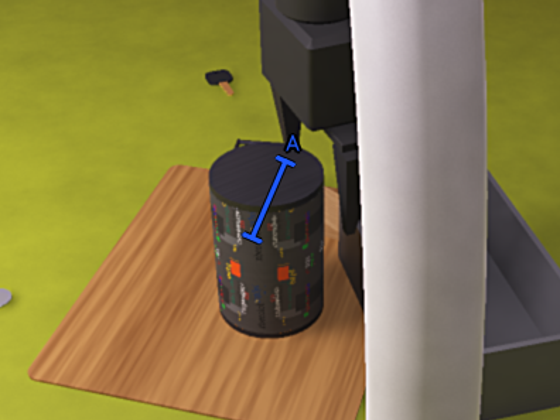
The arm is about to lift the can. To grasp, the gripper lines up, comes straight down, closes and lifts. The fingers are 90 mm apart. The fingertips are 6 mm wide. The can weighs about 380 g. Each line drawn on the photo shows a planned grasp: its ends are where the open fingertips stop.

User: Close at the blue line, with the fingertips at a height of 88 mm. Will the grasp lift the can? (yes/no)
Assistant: yes
